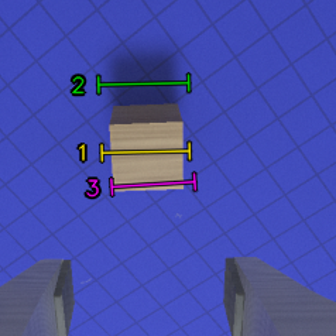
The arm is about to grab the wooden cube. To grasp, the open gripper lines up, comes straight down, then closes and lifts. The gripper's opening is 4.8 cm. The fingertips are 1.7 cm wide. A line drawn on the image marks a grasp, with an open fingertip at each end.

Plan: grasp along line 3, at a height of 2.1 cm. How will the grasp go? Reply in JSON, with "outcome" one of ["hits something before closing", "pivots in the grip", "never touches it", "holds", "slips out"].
{"outcome": "holds"}
